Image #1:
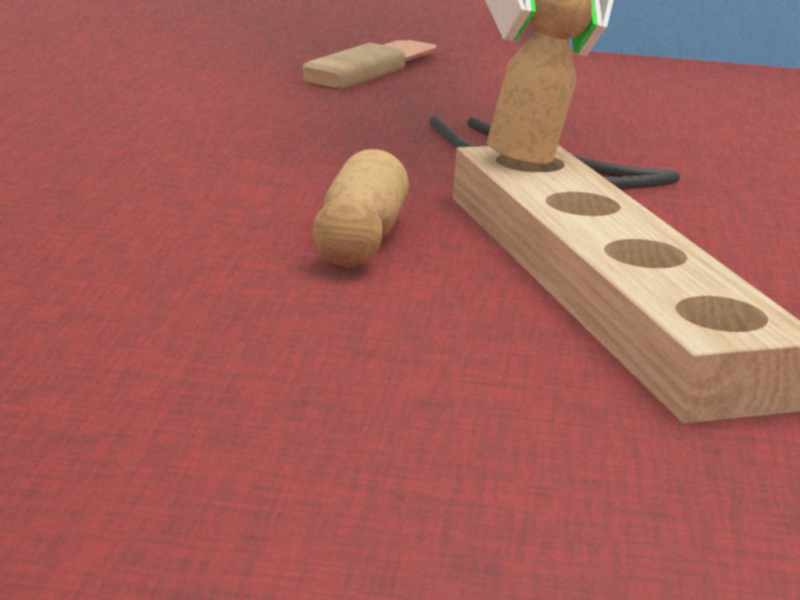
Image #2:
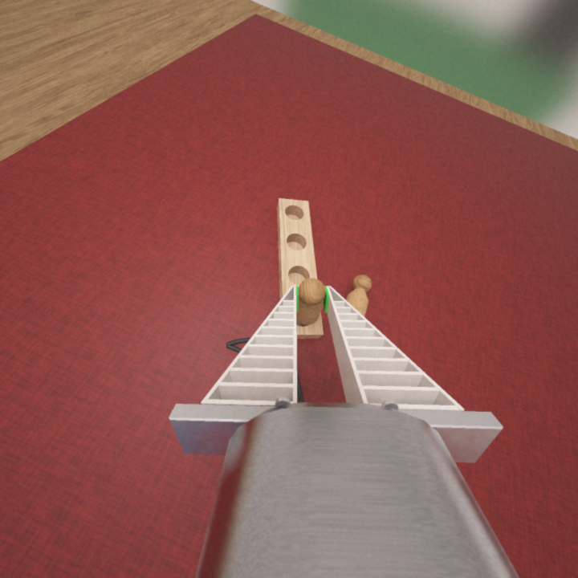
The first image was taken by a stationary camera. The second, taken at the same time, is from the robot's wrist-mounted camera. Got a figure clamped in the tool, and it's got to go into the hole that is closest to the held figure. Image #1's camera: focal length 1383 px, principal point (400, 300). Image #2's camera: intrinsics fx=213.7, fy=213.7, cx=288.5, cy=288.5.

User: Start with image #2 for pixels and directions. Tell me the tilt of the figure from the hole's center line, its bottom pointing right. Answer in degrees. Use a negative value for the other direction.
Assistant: 10

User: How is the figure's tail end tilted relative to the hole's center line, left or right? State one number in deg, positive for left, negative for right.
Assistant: 10

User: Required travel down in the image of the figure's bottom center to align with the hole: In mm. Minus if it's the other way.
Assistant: 1

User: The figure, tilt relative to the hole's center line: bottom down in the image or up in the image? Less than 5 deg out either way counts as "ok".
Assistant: ok

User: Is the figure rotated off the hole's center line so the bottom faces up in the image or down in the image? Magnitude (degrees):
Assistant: Down, 1 deg

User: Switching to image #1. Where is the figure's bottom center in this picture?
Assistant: (519, 151)

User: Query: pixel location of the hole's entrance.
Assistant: (530, 161)

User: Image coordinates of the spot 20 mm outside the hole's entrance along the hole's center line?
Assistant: (535, 106)

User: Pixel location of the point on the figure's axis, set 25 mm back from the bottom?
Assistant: (539, 82)

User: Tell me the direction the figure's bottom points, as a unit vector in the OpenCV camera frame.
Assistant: [-0.23, 0.91, 0.35]

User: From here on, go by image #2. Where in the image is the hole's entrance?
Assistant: (302, 314)

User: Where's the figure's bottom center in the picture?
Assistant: (307, 313)

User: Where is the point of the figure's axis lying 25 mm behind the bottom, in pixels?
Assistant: (309, 304)

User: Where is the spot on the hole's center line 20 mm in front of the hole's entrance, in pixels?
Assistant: (306, 308)

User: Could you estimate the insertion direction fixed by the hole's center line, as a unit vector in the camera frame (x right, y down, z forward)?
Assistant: [-0.17, 0.41, 0.90]

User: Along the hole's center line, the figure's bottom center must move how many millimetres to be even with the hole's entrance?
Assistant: 4 mm

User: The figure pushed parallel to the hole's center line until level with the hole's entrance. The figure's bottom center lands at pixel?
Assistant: (306, 314)

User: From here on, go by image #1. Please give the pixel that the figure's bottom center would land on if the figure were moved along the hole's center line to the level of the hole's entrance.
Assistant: (518, 162)

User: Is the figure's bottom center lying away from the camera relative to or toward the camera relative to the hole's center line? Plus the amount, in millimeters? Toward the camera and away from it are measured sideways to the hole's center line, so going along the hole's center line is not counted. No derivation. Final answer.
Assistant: Toward, 2 mm

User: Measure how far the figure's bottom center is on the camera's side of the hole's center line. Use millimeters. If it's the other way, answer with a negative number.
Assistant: 2

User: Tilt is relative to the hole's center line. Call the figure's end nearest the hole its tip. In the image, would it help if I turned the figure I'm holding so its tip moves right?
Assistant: Yes

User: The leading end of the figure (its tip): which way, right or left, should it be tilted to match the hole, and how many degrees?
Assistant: Right, 10°
